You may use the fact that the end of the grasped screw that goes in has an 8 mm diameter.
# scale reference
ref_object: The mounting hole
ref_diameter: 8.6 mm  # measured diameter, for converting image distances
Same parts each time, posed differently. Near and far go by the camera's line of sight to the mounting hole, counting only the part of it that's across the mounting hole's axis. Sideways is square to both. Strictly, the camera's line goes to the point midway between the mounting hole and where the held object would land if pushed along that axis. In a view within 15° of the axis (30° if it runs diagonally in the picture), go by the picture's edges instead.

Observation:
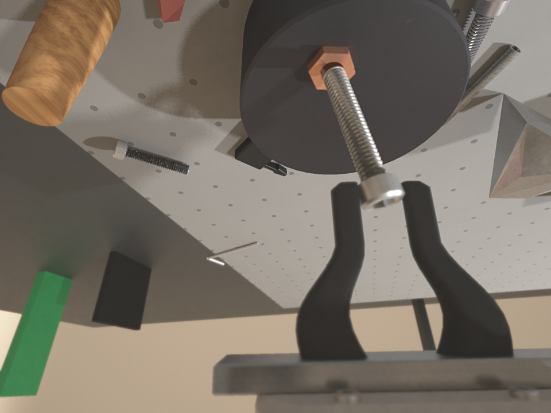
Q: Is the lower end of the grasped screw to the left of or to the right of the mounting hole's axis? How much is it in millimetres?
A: right, 0.4 mm
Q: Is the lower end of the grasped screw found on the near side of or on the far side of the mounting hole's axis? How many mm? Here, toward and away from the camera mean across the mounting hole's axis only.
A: near side, 1.9 mm
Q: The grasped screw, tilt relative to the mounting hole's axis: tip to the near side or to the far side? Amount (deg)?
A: near side, 10°
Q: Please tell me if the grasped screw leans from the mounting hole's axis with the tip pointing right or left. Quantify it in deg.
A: left, 9°
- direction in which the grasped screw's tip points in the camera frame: [-0.22, -0.90, 0.38]

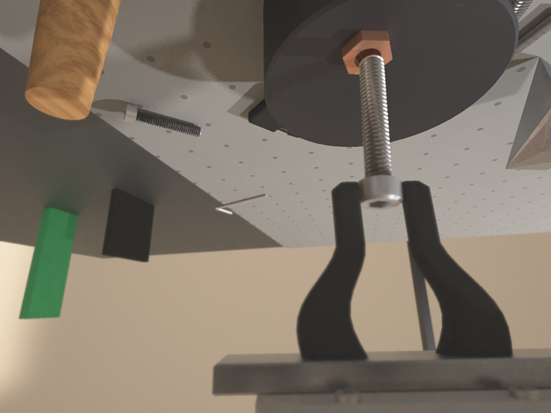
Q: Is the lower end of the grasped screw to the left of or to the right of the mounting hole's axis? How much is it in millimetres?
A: right, 1.0 mm
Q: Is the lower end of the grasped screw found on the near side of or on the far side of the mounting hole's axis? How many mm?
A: far side, 1.0 mm
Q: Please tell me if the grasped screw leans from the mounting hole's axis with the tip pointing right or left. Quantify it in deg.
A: right, 3°
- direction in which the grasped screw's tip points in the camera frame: [0.04, -0.95, 0.29]

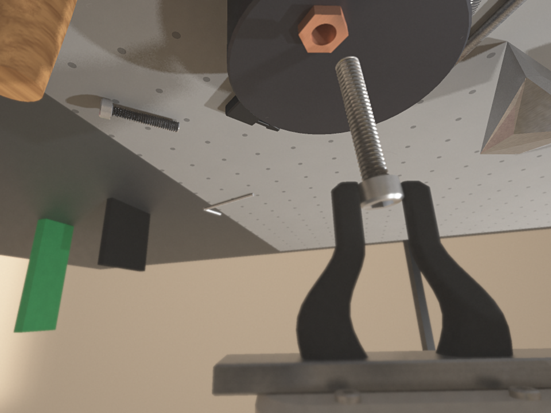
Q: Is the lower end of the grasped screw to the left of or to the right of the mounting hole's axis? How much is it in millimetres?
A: right, 6.2 mm
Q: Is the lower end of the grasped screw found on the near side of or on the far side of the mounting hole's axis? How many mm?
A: far side, 4.9 mm
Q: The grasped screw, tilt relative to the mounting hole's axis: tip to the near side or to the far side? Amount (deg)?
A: near side, 3°
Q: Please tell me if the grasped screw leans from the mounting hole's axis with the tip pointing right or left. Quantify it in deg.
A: left, 5°
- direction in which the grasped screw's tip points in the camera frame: [-0.13, -0.95, 0.29]

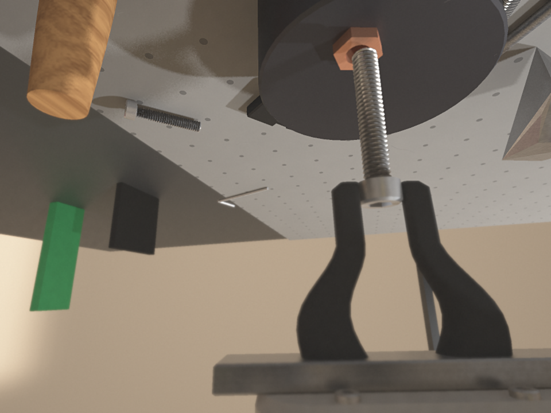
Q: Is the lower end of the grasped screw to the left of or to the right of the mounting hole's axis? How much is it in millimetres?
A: right, 1.9 mm
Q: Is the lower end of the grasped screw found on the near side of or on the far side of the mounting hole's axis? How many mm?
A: near side, 3.6 mm
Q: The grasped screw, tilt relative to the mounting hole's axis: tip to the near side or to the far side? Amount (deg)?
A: near side, 3°
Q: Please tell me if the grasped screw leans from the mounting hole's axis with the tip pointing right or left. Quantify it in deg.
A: right, 1°
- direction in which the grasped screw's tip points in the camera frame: [-0.03, -0.98, 0.22]

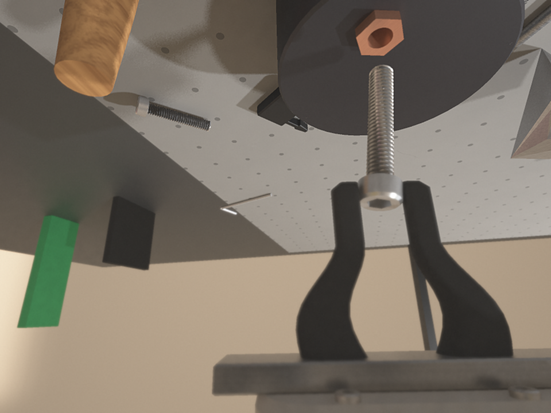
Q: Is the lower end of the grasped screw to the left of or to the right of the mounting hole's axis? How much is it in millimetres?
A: left, 1.5 mm
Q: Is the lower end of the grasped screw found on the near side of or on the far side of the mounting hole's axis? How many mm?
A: far side, 3.1 mm
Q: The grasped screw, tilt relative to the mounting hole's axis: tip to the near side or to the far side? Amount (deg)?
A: far side, 7°
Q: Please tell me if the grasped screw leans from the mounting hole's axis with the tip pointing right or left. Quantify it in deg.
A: right, 7°
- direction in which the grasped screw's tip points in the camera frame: [0.14, -0.92, 0.38]

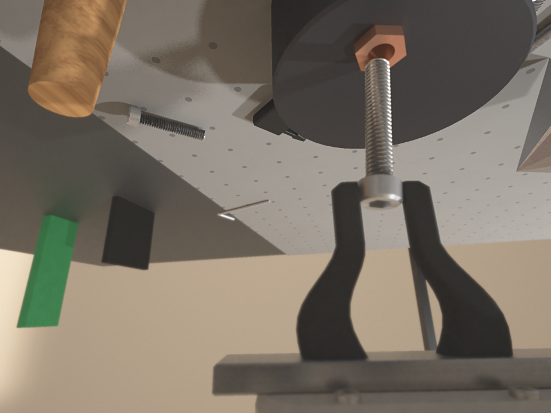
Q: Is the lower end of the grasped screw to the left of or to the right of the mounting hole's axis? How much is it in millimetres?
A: left, 1.7 mm
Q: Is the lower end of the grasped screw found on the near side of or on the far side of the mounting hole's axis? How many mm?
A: far side, 4.1 mm
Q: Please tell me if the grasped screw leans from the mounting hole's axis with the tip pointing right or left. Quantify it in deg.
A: right, 6°
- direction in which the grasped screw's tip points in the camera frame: [0.09, -0.94, 0.32]

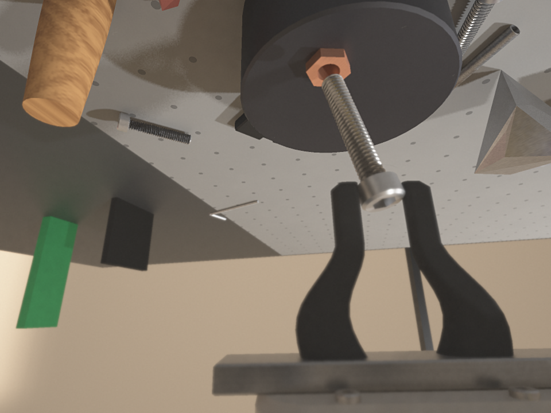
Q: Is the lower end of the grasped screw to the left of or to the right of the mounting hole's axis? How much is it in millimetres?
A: right, 0.9 mm
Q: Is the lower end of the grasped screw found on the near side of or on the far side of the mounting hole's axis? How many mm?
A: near side, 3.5 mm
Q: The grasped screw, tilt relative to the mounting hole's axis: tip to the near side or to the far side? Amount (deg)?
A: far side, 5°
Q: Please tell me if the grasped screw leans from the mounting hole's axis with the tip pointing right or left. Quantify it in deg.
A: left, 13°
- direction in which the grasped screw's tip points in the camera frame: [-0.22, -0.87, 0.44]

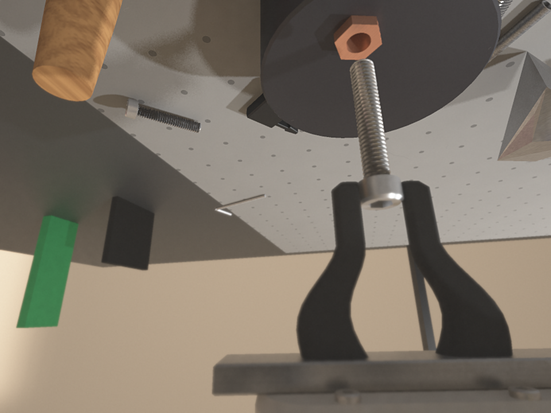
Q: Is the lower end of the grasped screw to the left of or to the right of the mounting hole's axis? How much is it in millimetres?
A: 0.0 mm
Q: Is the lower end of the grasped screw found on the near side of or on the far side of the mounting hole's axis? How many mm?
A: 0.0 mm
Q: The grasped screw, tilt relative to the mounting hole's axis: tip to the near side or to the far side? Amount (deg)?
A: 0°
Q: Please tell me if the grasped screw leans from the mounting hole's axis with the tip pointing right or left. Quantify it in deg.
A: 0°
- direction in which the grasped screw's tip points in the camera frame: [-0.02, -0.94, 0.33]
